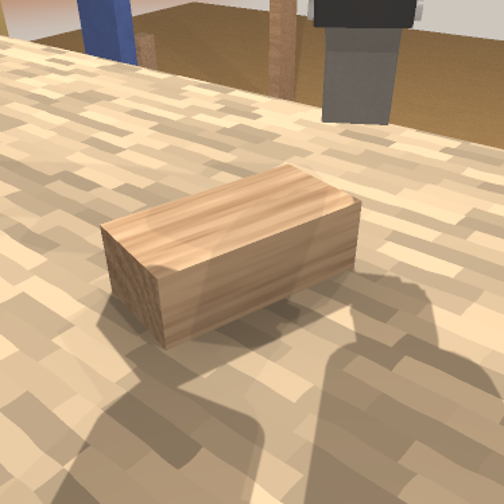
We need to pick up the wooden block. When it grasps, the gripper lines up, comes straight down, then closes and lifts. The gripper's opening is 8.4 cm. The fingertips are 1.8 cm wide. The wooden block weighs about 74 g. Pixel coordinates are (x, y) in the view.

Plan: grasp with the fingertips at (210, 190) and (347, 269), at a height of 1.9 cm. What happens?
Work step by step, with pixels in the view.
Way in: clear.
The fingers overlap it by 1.1 cm from their tips.
Width at the pads: 4.5 cm
Once gripped, the pads press on it head-on.
Weight: about 74 g
Center of mass: (233, 247), 1.8 cm horizontally from the middle of where it's gripped
The pads can hold that.
Answer: It's held firmly, and lifts cleanly.
